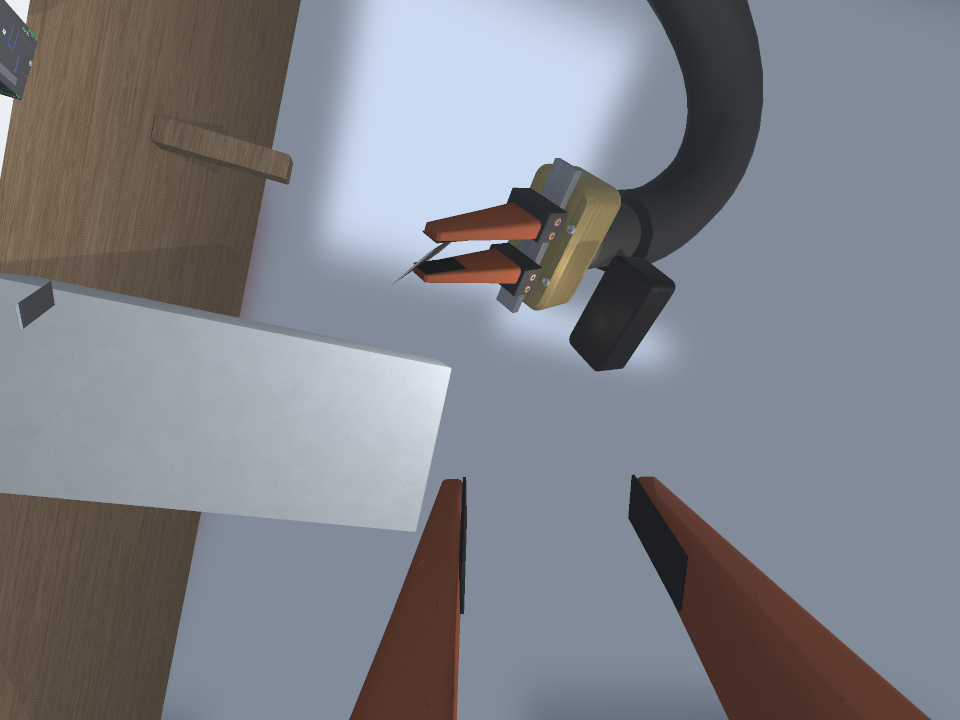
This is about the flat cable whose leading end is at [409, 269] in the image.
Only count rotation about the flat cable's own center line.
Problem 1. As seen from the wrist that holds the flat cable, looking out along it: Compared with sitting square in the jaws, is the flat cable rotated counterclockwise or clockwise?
counterclockwise
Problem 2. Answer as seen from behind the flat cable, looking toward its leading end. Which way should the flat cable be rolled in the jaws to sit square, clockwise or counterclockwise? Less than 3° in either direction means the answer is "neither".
clockwise
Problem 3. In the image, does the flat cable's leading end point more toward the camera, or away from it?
toward
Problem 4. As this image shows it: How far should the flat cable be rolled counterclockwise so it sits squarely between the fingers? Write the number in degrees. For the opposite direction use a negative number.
29
